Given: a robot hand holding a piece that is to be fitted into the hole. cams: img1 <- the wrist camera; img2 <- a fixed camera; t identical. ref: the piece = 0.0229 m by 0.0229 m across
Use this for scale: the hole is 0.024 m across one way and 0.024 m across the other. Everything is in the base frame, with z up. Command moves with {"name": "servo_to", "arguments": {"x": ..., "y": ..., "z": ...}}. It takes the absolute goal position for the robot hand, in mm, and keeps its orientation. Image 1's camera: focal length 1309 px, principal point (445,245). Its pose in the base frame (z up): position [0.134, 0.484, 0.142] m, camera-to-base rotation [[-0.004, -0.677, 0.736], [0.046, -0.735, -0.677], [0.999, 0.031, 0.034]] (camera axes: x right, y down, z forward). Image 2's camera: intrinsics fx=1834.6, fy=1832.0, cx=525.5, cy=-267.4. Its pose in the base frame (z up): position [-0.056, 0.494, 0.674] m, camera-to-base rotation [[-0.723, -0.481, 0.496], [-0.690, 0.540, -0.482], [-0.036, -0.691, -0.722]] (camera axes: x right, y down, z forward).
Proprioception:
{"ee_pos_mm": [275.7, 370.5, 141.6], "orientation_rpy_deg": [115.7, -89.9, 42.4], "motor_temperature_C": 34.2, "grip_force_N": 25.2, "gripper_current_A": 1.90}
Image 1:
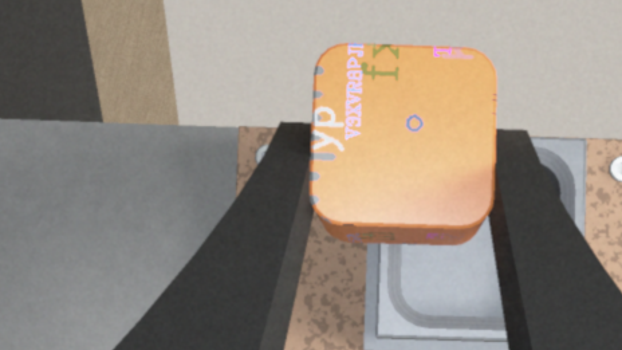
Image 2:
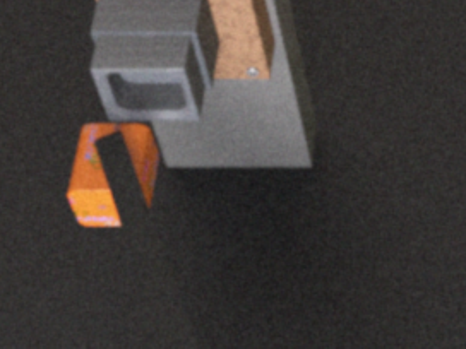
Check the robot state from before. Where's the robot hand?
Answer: [275.7, 370.5, 141.6]

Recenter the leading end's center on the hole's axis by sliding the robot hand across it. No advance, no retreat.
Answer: {"name": "servo_to", "arguments": {"x": 269.0, "y": 364.4, "z": 153.8}}

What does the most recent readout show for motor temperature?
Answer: 34.2 C
